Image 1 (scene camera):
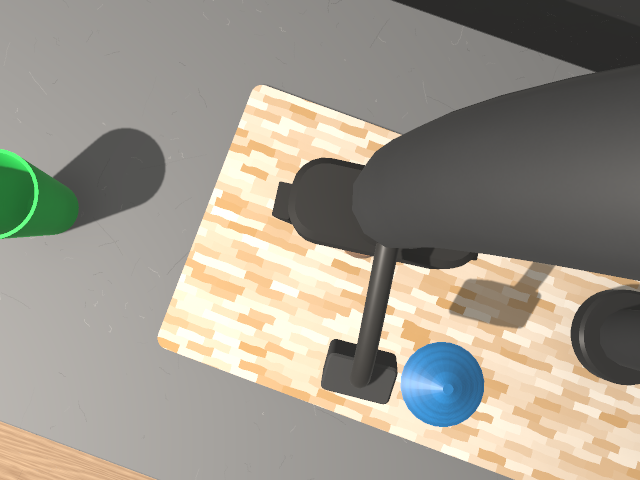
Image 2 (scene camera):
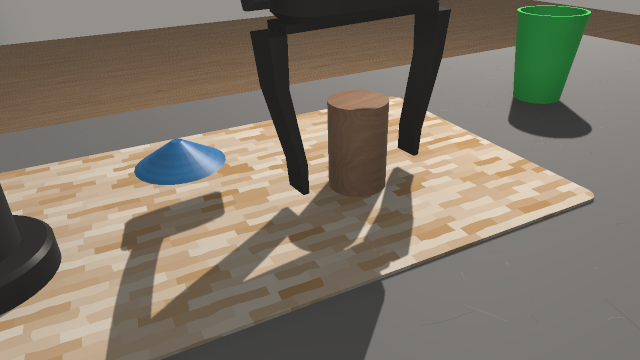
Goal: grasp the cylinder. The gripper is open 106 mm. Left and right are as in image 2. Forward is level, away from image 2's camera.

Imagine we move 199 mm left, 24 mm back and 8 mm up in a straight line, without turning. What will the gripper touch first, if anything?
The cylinder
